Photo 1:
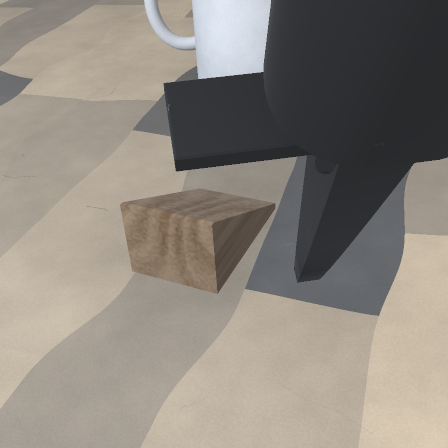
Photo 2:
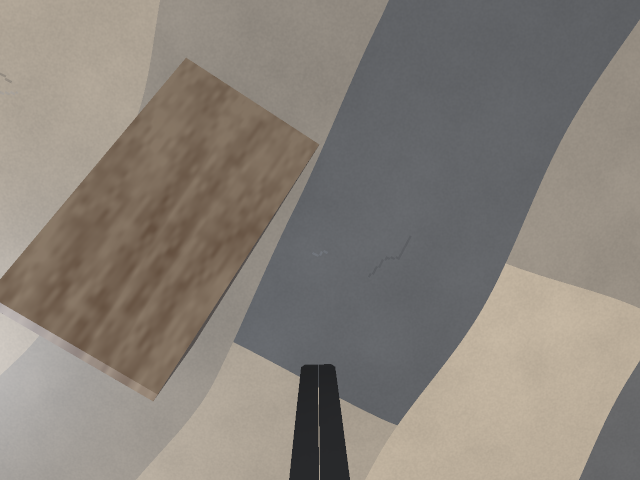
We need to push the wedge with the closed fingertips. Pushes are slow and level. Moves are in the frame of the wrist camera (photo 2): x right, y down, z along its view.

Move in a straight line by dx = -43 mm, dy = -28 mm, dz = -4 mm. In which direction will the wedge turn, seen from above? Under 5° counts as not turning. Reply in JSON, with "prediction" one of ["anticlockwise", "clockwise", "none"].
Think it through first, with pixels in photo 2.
The push goes from (318, 369) to (165, 272).
In photo 2, it goes mostly left.
The center of mass is at (160, 243). Projected to the push's height, it's at (165, 240).
The push's line passes below the center of mass.
Pushing left, below the center of mass, turns it clockwise.
Answer: {"prediction": "clockwise"}
